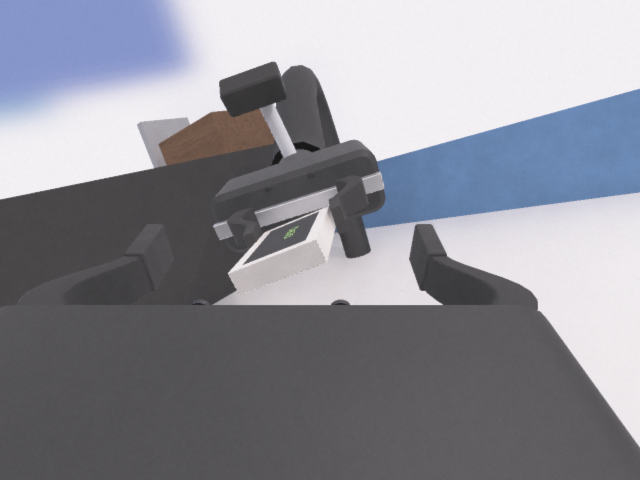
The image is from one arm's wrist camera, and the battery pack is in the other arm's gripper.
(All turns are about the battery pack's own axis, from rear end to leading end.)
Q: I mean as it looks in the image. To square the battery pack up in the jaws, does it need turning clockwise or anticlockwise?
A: Clockwise
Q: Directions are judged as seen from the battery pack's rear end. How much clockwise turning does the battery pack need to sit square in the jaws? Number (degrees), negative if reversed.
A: -6.2
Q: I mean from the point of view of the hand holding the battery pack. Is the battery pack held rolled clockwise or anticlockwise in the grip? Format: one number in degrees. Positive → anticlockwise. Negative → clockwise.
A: -6.2
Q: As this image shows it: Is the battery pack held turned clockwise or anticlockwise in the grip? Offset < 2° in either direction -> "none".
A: Anticlockwise
